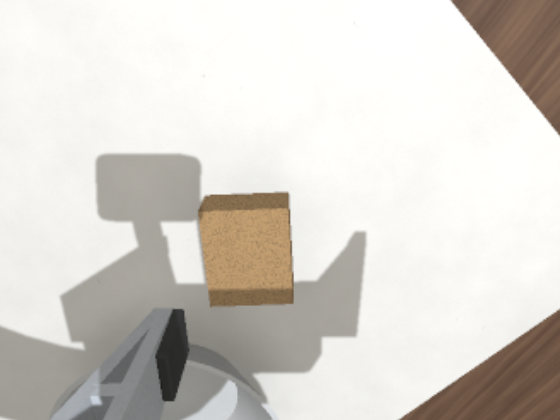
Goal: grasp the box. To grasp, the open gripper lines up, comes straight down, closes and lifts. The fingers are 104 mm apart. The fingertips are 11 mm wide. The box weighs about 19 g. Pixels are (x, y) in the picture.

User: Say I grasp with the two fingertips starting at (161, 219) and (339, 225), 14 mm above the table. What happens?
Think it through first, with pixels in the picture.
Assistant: Way in: clear.
The fingers overlap it by 11 mm from their tips.
Width at the pads: 50 mm
Once gripped, the pads press on it head-on.
Weight: about 19 g
Center of mass: (249, 249), 19 mm horizontally from the middle of where it's gripped
The pads can hold that.
Answer: It's held firmly, and lifts cleanly.
